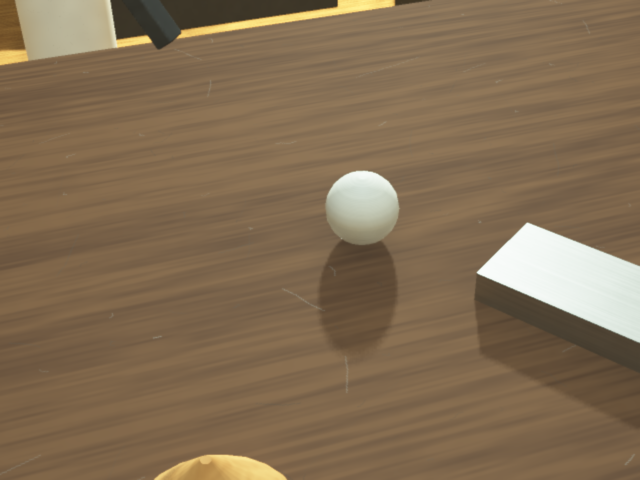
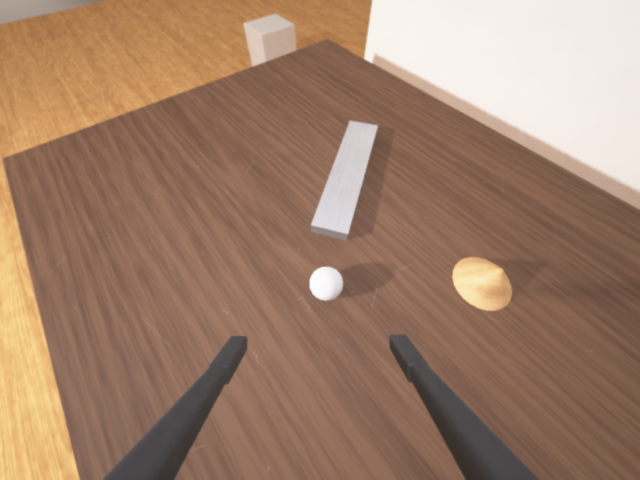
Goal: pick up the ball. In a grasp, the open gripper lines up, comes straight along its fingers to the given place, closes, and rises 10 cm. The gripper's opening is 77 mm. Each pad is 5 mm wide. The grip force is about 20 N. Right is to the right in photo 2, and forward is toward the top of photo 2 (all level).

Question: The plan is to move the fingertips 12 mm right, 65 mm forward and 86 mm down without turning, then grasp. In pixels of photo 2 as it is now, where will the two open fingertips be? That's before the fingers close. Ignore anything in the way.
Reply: (291, 285) and (370, 284)

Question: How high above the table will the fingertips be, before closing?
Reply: 15 mm

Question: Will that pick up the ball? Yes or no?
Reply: Yes

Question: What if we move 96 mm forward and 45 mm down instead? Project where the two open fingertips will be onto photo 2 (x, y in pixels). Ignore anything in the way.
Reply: (275, 235) and (361, 235)

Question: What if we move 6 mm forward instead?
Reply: (249, 331) and (387, 330)
